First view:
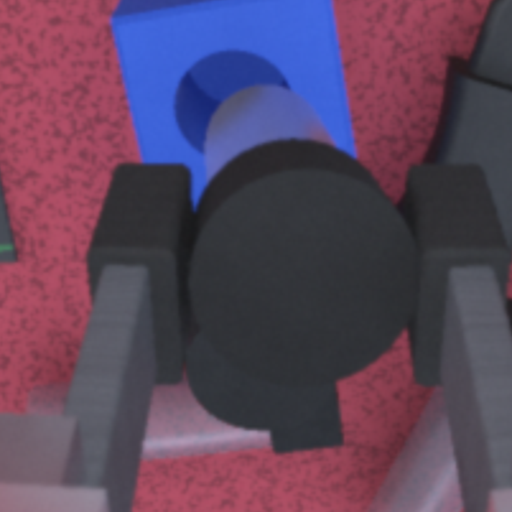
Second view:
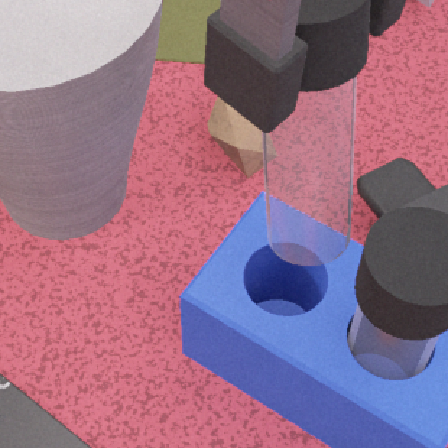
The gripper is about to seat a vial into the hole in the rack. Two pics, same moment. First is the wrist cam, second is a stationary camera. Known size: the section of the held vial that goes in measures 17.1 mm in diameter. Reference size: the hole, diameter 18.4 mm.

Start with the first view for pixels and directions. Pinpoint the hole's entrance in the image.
(233, 107)
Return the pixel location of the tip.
(265, 143)
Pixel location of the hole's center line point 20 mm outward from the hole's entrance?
(229, 157)
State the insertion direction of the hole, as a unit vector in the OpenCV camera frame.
[-0.04, -0.32, 0.95]
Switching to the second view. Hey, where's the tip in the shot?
(308, 237)
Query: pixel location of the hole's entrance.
(285, 278)
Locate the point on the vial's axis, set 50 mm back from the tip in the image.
(307, 41)
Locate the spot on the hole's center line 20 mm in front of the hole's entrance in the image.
(292, 228)
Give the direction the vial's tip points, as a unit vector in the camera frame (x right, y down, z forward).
[0.08, 0.70, 0.71]
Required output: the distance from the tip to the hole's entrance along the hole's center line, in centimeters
1.21 cm
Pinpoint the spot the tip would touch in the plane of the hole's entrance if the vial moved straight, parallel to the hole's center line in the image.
(303, 266)
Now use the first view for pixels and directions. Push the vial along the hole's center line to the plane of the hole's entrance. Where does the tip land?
(265, 113)
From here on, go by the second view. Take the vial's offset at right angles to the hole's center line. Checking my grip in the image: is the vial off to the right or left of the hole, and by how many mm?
Right, 3.5 mm
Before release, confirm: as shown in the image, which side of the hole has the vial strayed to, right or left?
Right
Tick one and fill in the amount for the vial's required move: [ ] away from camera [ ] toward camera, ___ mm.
Toward camera, 3.5 mm
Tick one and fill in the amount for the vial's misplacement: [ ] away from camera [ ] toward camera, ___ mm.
Away from camera, 3.5 mm
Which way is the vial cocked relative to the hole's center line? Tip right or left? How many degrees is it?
right, 6.5°
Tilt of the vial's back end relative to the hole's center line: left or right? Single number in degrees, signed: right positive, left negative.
-6.5
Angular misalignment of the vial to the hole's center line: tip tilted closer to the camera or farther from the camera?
closer
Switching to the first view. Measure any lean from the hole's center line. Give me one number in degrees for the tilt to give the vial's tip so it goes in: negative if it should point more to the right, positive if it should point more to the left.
-3.0°
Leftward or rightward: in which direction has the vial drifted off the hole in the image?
Rightward
